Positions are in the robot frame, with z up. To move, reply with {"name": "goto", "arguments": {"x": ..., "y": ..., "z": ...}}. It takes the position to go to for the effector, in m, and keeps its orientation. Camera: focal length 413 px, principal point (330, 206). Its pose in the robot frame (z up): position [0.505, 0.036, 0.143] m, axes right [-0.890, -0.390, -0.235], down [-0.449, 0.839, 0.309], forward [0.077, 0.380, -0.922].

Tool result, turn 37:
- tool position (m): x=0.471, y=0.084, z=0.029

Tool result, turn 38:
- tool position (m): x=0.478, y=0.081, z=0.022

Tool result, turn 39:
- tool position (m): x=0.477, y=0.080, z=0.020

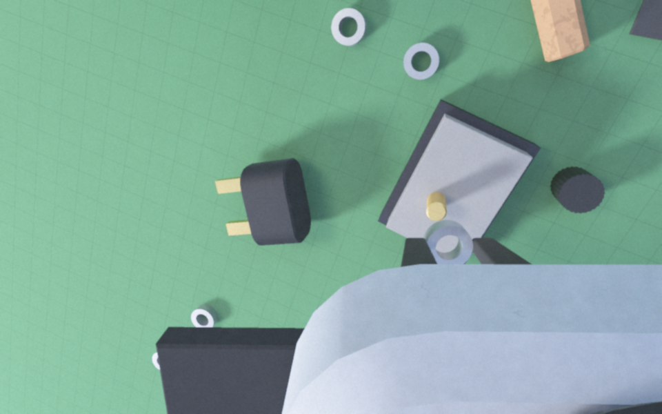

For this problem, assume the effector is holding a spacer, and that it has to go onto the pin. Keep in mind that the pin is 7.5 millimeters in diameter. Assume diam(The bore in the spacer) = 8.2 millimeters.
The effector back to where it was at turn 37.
{"name": "goto", "arguments": {"x": 0.471, "y": 0.084, "z": 0.029}}
